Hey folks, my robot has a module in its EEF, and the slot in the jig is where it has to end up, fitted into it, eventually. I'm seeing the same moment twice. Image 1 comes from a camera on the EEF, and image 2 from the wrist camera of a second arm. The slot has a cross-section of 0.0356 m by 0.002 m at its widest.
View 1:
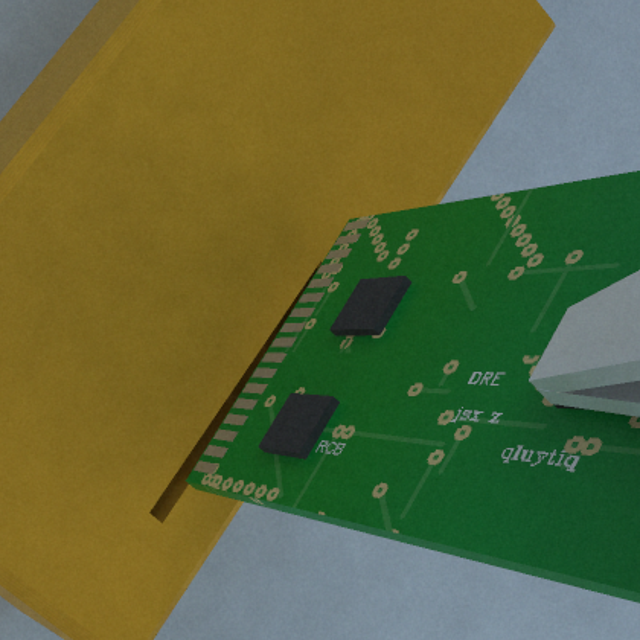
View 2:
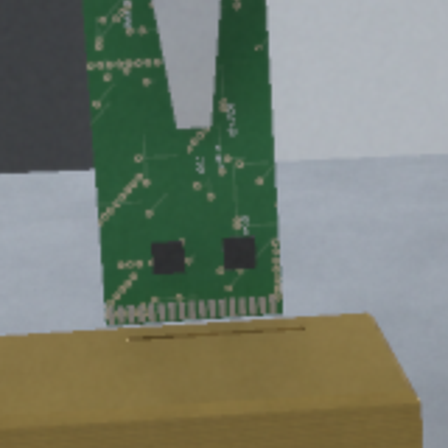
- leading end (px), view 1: (273, 349)
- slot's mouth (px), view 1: (244, 387)
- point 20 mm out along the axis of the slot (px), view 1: (363, 390)
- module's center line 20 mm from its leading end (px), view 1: (408, 351)
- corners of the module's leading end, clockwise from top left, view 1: (348, 219), (357, 228), (194, 489), (184, 480)
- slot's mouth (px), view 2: (216, 333)
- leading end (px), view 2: (194, 319)
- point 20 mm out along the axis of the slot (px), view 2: (209, 236)
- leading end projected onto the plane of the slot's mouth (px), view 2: (196, 337)
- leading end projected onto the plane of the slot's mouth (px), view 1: (254, 350)
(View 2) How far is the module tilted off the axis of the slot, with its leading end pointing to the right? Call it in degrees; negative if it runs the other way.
0
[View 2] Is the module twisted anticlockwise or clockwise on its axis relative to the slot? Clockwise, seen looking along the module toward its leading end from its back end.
anticlockwise
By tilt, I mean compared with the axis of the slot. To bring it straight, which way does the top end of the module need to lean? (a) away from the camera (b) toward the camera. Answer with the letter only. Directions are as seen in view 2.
b
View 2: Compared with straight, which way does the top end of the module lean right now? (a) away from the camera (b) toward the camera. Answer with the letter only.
a
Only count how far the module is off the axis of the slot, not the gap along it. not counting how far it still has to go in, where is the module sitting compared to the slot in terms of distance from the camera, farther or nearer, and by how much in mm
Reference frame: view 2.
nearer, 1 mm
